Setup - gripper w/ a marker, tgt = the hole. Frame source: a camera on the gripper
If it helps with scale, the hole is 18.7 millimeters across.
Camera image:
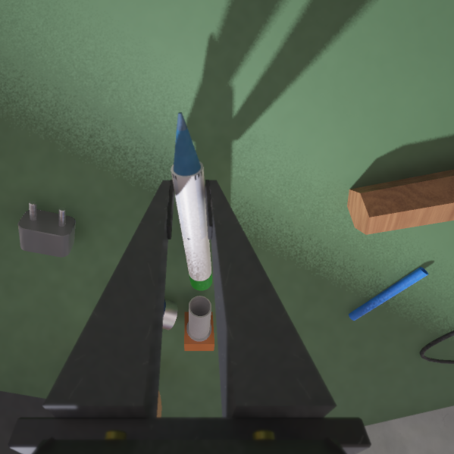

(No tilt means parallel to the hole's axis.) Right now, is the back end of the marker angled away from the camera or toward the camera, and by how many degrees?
Toward the camera, 2 degrees
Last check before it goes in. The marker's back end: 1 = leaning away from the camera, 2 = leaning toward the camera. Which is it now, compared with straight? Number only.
2
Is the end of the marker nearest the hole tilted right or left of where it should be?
right
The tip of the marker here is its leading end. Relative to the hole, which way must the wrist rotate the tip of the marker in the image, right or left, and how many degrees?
Left, 5 degrees
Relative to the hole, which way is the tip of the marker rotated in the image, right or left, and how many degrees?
Right, 5 degrees
